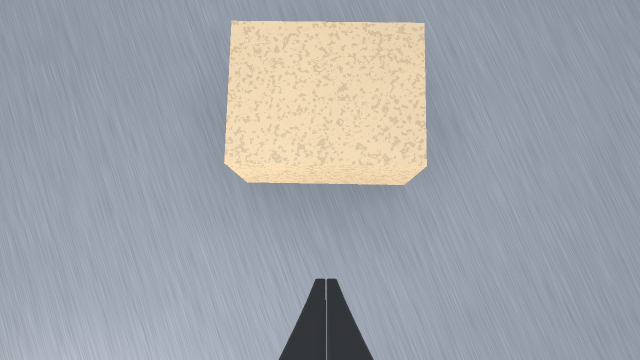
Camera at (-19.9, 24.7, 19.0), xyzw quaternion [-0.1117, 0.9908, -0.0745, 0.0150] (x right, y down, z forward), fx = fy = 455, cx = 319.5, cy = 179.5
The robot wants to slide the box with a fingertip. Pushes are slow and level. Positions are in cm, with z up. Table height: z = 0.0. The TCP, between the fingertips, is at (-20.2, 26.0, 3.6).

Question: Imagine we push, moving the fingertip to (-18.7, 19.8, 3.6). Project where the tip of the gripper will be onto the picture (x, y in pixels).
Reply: (324, 104)

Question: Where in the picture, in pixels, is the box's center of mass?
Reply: (326, 111)

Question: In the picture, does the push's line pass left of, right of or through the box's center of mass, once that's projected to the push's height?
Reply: Through it

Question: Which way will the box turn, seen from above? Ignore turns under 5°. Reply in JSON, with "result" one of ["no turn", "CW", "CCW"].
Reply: {"result": "no turn"}
